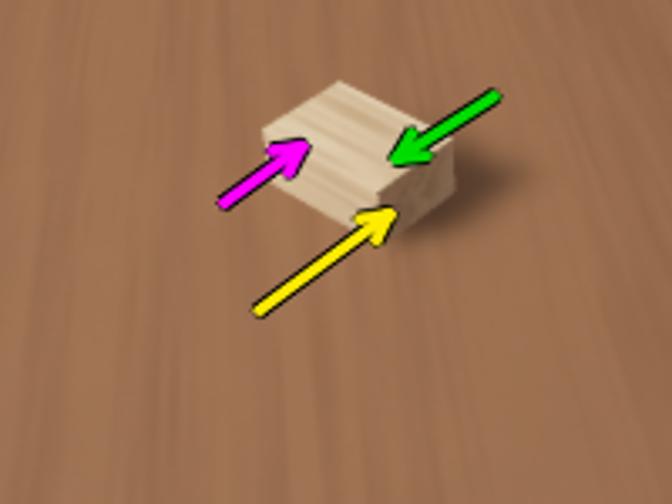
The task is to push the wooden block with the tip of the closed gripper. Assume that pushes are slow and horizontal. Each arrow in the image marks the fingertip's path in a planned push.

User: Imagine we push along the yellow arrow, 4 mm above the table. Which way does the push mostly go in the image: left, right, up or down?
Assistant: right

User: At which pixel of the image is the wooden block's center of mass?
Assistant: (360, 160)

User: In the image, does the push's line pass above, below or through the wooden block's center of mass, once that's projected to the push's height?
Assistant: Below it

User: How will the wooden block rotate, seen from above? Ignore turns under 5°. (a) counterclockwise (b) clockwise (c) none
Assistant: a
